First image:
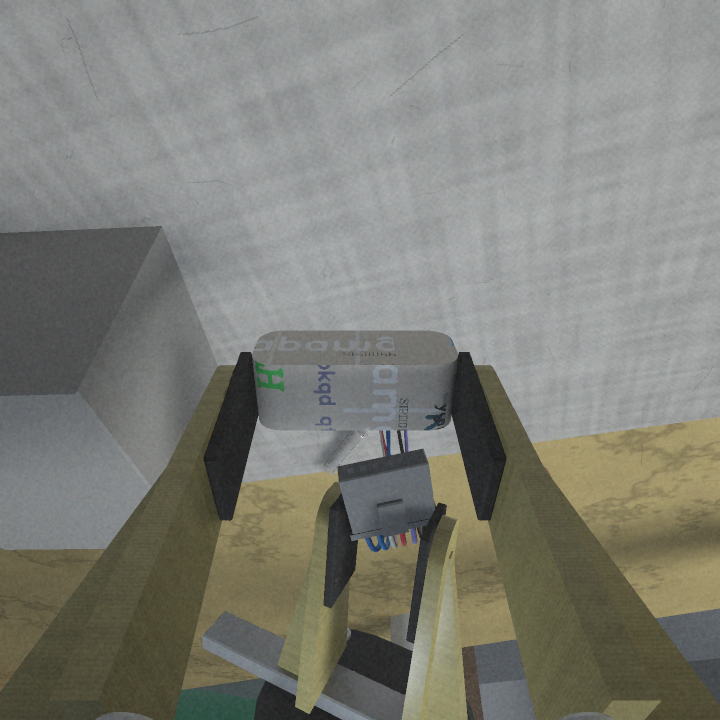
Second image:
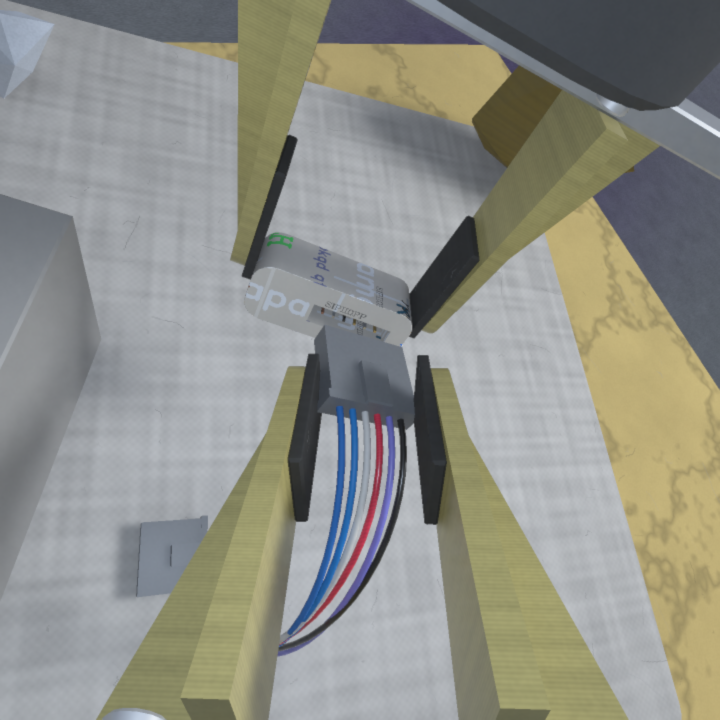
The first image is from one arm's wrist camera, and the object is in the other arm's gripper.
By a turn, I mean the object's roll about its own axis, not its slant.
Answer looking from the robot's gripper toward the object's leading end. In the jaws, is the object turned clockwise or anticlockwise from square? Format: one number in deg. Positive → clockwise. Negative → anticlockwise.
30
